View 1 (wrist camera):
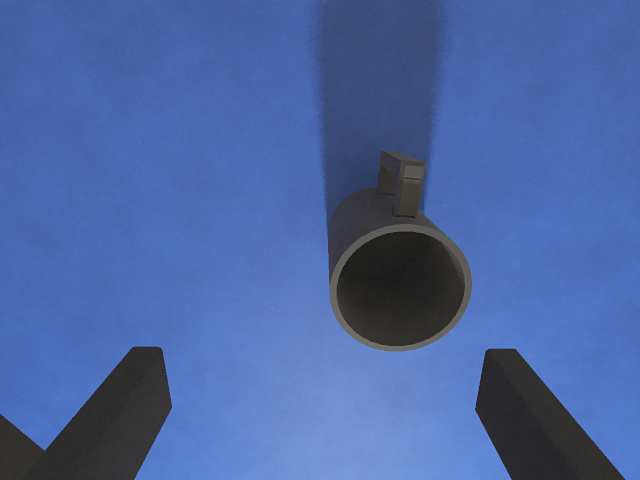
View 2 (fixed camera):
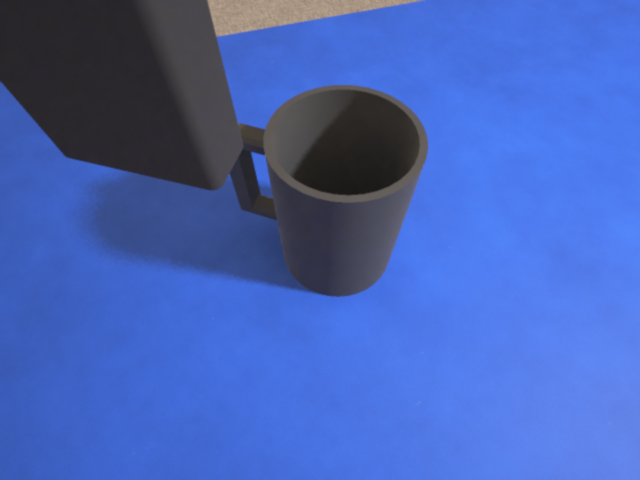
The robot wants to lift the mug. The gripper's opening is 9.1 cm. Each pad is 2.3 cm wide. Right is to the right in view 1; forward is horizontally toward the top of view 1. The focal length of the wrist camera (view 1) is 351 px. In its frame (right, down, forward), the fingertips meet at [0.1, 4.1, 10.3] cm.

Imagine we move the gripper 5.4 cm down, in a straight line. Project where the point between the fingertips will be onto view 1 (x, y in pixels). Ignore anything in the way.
[323, 293]

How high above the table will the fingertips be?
11.7 cm

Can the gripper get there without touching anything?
Yes.
